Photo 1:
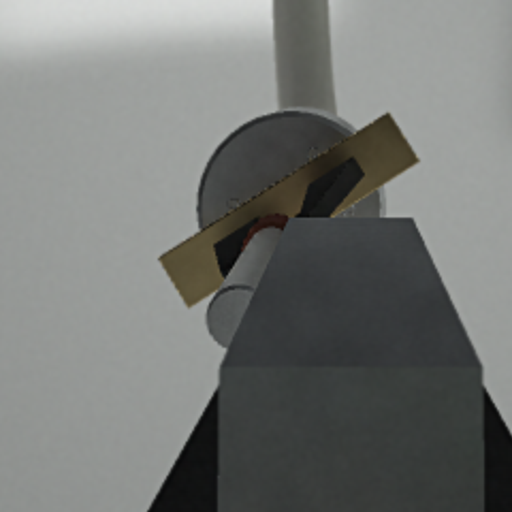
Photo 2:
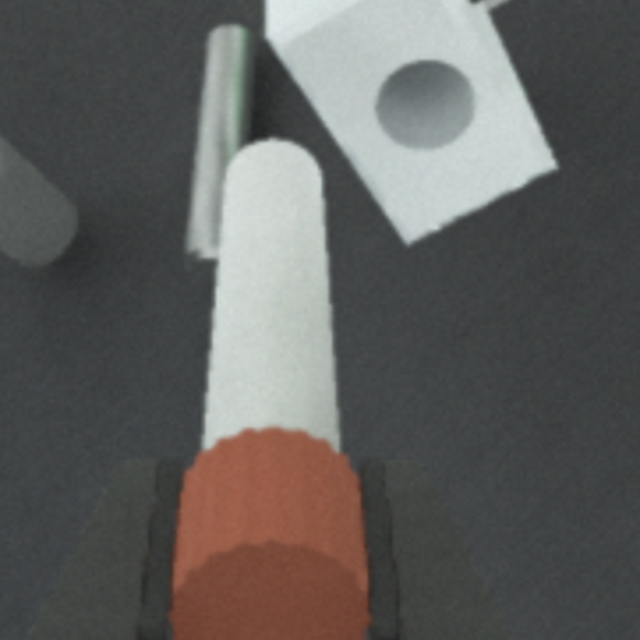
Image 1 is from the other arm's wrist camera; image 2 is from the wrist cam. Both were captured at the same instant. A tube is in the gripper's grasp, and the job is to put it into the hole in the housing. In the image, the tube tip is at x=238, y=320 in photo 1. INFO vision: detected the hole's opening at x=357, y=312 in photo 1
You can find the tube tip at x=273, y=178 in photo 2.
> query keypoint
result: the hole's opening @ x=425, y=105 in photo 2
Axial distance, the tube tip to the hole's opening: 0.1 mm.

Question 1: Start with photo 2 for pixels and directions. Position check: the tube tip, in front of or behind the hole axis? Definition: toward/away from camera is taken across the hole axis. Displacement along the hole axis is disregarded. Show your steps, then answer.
Tip at x=273, y=178, hole at x=425, y=105
Gap along the axis ≈ 0.1 mm
Pushed straight in, it lands at x=273, y=178
Its miss has a component of 54.6 px away from the viewer
Scale that way ≈ 6.75 px/mm
Offset = 54.6 / 6.75 = 8.1 mm
=> Behind
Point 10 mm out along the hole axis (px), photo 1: x=357, y=296
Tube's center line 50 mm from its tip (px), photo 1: x=269, y=255
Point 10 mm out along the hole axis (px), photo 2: x=435, y=143
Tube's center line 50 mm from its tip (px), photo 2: x=271, y=460
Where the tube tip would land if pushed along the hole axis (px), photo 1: x=238, y=320
